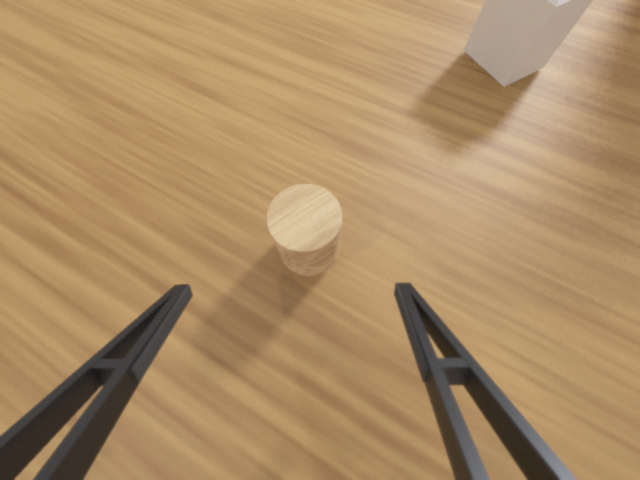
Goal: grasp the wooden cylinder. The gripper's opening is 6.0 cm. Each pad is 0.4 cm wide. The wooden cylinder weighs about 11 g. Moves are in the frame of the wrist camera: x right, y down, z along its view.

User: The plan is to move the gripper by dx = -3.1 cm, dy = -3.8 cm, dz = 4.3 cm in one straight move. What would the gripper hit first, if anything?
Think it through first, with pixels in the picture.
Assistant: Path of the gripper's tip: [292, 289] to [230, 187]
Height above the table: 4.0 cm to 1.4 cm
After 3.1 cm, a finger hits the wooden cylinder at [340, 225].
Answer: The wooden cylinder

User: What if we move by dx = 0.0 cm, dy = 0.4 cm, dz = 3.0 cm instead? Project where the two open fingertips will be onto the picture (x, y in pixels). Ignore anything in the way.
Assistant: [223, 287] and [374, 286]
